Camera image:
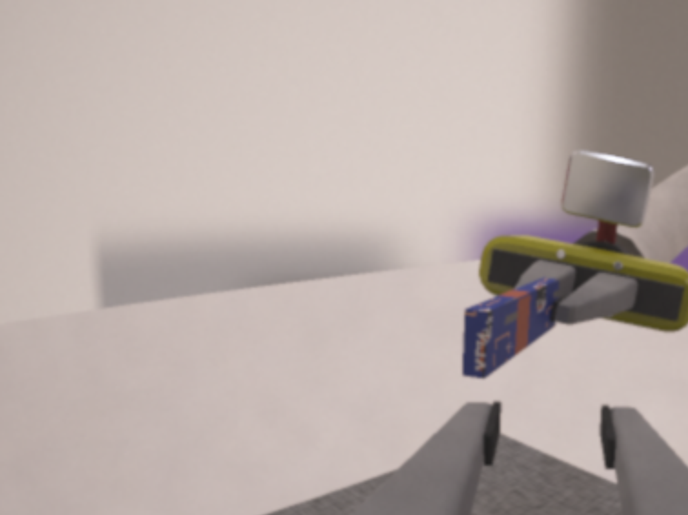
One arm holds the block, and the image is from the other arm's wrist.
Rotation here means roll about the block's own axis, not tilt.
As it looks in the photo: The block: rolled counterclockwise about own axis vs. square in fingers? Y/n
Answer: Yes
